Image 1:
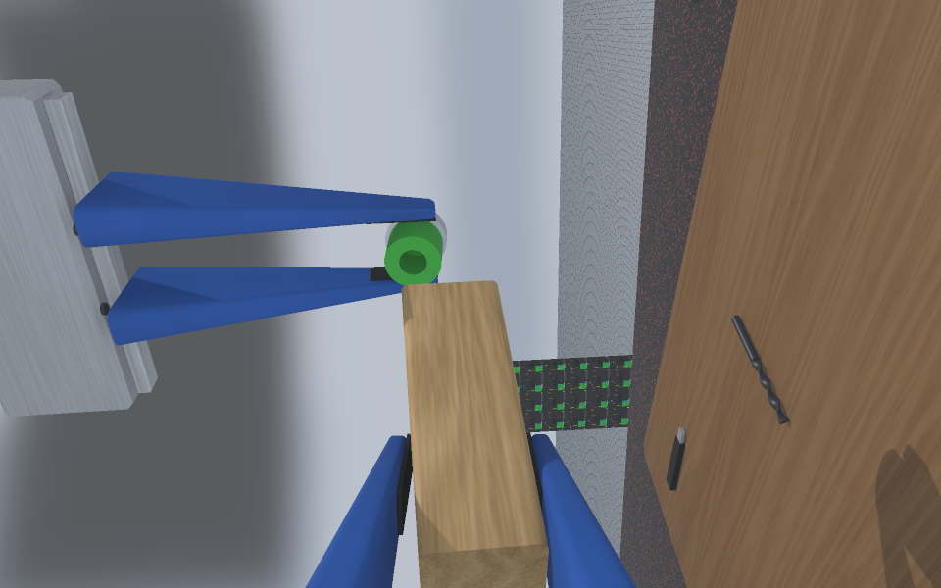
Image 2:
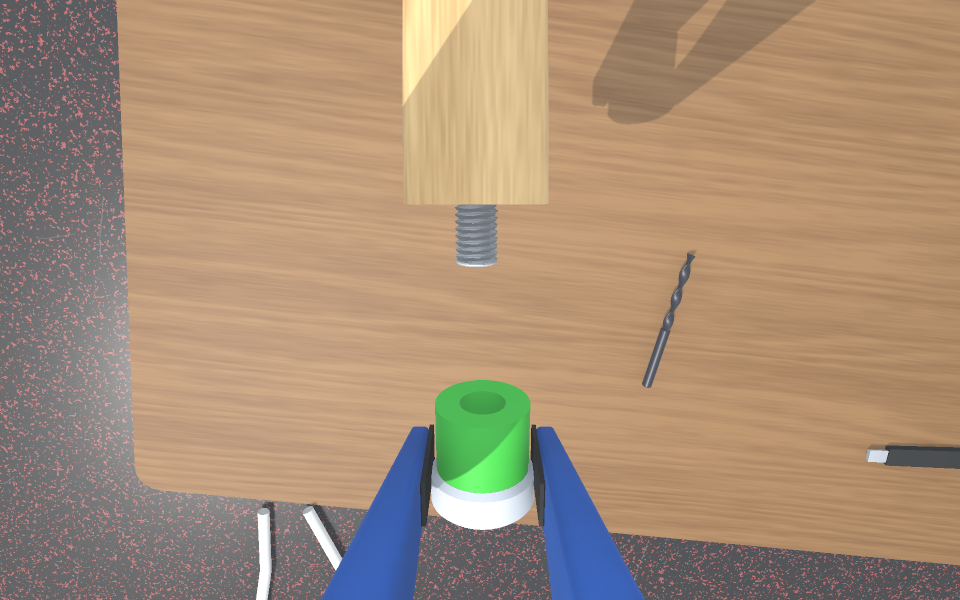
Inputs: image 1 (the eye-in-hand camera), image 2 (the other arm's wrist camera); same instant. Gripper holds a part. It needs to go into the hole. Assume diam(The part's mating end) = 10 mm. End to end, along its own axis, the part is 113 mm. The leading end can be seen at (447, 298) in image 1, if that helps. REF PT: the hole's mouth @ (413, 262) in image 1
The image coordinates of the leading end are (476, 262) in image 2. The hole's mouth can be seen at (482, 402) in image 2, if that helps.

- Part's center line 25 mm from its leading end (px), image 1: (452, 339)
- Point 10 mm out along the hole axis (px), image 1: (411, 275)
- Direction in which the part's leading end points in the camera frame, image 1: [-0.10, -0.50, 0.86]
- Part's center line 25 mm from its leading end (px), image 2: (476, 152)
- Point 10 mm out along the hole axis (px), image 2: (482, 363)
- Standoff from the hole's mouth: 29.1 mm
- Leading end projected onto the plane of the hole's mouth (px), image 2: (476, 374)
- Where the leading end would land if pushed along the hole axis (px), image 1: (449, 258)

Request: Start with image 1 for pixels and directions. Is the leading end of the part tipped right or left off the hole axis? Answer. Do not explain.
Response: Left

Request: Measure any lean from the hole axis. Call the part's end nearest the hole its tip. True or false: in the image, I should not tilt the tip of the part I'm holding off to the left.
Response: True

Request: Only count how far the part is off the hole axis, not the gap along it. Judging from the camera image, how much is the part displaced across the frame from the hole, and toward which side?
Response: 13.6 mm toward the right

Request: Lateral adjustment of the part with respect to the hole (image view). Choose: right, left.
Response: Left

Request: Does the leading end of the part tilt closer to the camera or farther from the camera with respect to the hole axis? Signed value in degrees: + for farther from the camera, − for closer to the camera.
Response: 1

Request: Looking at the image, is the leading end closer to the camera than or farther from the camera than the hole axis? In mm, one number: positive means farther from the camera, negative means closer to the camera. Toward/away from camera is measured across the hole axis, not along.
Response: -3.0

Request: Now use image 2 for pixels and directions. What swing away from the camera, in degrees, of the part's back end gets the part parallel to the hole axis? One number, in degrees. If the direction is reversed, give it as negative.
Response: -5
